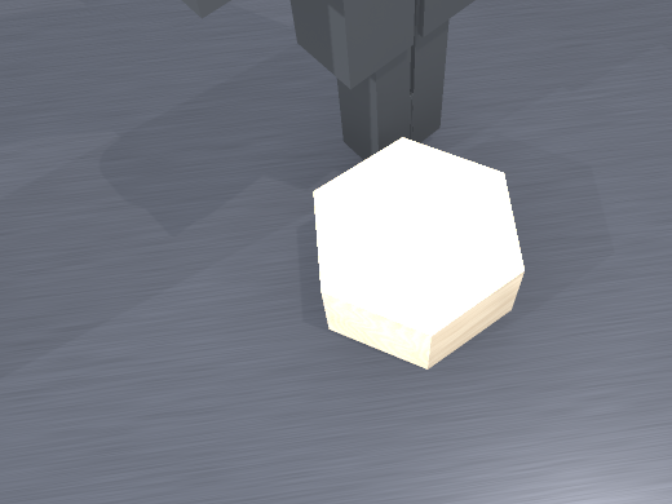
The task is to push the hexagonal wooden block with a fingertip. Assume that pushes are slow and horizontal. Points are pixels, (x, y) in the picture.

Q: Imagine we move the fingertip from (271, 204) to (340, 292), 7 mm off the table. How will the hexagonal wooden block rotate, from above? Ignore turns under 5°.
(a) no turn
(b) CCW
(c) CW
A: b

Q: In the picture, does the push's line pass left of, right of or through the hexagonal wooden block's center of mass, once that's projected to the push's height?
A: Left of it

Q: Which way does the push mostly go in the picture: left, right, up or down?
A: down
